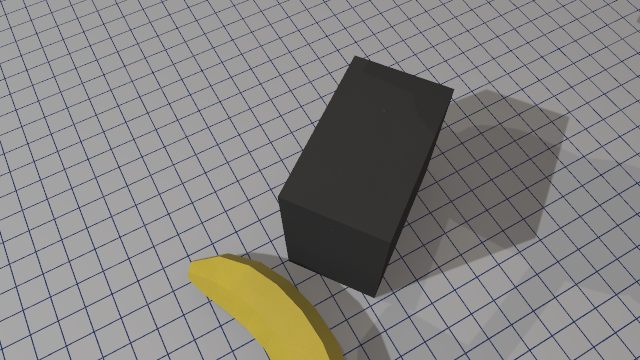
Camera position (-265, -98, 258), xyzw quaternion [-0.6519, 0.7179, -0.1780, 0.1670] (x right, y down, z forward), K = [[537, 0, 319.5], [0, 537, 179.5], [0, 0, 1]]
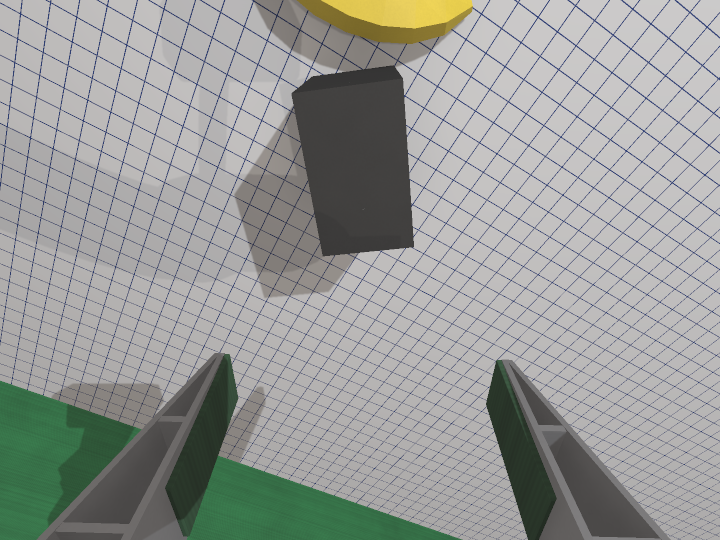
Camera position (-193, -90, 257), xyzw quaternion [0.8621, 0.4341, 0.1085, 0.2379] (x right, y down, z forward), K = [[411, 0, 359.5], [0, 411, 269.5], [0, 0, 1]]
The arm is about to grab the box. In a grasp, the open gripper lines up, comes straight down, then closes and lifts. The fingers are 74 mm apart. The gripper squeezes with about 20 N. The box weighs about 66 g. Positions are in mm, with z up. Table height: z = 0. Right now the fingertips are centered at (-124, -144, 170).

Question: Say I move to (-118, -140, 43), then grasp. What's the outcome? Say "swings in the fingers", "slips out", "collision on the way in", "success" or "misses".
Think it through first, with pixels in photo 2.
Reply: Open fingertips: (310, 216) and (443, 218)
Their height above the table: 43 mm
Way in: clear.
The fingers overlap it by 30 mm from their tips.
Width at the pads: 48 mm
Once gripped, the pads press on it about 5° from head-on.
Weight: about 66 g
Center of mass: (359, 156), 34 mm horizontally from the middle of where it's gripped
The pads can hold that.
Answer: success

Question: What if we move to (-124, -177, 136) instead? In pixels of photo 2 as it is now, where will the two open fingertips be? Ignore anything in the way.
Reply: (198, 349) and (388, 353)

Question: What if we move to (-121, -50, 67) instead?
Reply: (456, 116) and (627, 119)
